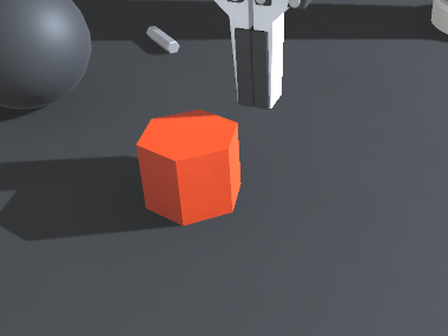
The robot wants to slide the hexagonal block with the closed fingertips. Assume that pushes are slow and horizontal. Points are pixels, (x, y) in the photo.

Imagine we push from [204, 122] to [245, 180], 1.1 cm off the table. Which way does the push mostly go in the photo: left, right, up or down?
down

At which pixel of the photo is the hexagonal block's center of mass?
[191, 165]

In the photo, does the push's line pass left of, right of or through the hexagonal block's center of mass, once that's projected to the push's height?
Right of it

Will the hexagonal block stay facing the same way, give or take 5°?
No
